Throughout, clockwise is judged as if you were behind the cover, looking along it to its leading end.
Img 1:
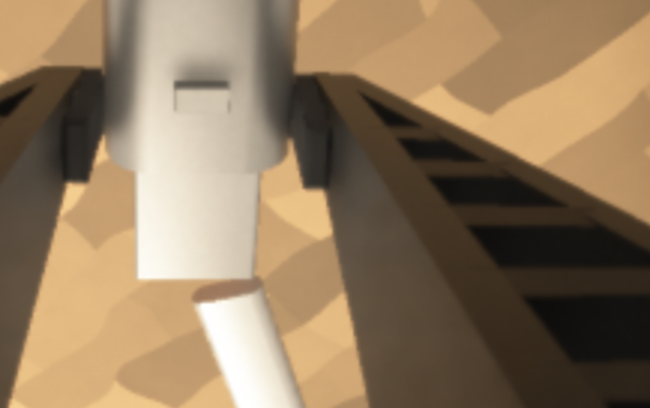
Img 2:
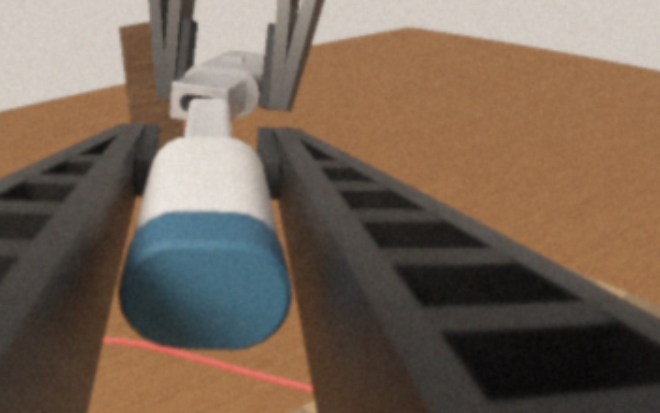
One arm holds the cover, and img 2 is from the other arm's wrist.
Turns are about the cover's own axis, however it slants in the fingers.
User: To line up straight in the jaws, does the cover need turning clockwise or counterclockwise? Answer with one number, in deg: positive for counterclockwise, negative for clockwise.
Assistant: -3
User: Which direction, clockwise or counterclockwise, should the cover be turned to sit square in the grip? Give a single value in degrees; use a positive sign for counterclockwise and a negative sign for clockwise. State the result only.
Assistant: -3
